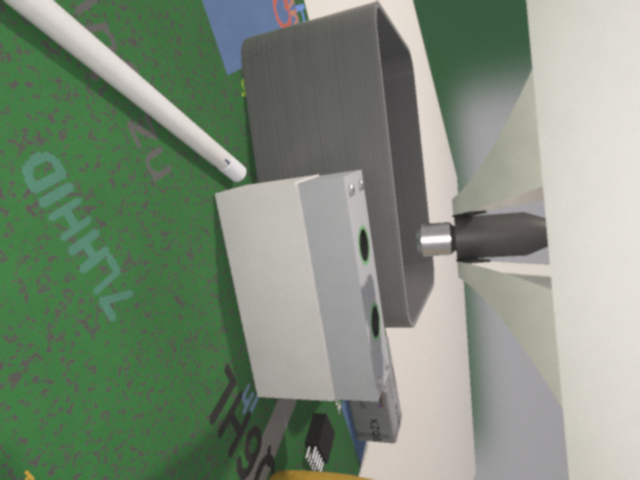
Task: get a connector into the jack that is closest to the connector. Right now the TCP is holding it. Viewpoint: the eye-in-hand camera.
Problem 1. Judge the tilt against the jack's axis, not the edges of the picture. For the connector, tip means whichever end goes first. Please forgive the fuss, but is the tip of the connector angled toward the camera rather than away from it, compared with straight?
Yes
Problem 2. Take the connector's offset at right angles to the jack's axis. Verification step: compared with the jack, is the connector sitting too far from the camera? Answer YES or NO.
YES
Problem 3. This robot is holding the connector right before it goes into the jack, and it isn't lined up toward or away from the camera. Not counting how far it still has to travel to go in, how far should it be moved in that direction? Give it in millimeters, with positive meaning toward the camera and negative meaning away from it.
+4 mm
